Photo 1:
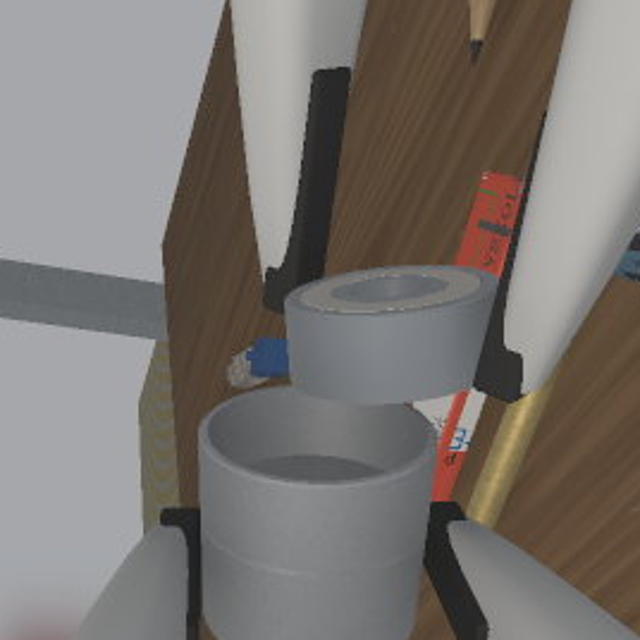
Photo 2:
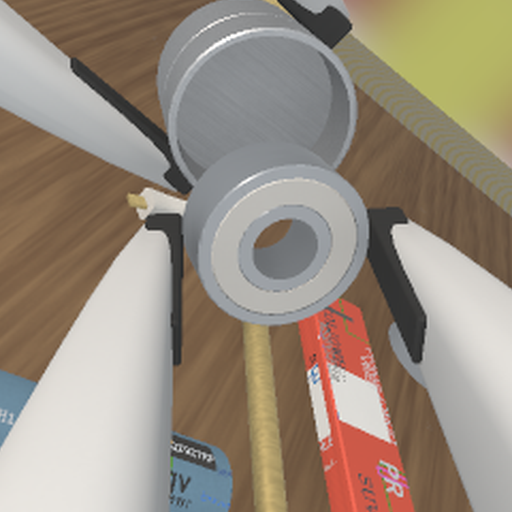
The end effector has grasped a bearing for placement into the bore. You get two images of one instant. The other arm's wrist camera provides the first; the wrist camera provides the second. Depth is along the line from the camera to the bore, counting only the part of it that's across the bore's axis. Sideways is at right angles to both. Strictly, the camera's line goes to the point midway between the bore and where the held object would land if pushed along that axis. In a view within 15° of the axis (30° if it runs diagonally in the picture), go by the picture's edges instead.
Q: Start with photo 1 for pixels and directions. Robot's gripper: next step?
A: Tilt the bearing's back end 6.1° to the right and 3.7° nearer to the camera, pivoting on its leading end. Shift the bearing 10 mm to the left and 14 mm nearer to the camera. Then guide it straight in.
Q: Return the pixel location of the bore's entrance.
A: (315, 428)
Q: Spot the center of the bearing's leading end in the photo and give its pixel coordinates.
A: (390, 369)
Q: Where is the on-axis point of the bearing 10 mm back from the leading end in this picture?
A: (389, 304)
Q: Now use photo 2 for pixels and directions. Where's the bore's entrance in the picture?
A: (263, 124)
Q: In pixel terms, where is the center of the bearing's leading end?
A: (262, 220)
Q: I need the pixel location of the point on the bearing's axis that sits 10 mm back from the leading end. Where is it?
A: (280, 243)
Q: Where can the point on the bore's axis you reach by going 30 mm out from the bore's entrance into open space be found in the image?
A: (302, 189)
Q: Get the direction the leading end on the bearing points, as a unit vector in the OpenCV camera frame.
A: [-0.15, -0.42, 0.89]
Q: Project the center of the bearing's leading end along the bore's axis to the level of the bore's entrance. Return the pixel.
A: (258, 211)
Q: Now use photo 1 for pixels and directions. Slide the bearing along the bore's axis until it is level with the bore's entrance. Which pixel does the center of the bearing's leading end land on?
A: (388, 393)
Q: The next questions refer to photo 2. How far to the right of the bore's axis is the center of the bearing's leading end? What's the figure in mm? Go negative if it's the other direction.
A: -8
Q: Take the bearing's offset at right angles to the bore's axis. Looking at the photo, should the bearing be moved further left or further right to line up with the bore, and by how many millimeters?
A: Further right, 8 mm
